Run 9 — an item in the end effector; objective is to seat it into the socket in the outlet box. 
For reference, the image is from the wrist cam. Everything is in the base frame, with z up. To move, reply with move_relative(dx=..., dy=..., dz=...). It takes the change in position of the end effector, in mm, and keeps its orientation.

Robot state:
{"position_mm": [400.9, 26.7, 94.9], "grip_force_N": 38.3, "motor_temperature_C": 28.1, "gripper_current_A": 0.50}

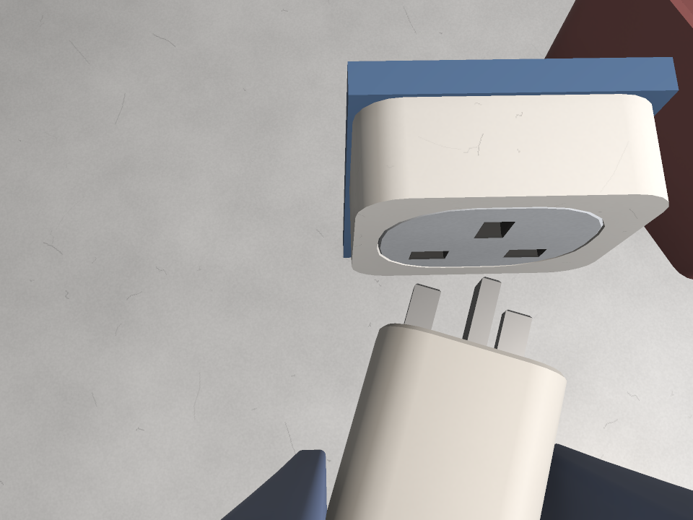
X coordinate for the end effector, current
400.9
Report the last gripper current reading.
0.50 A
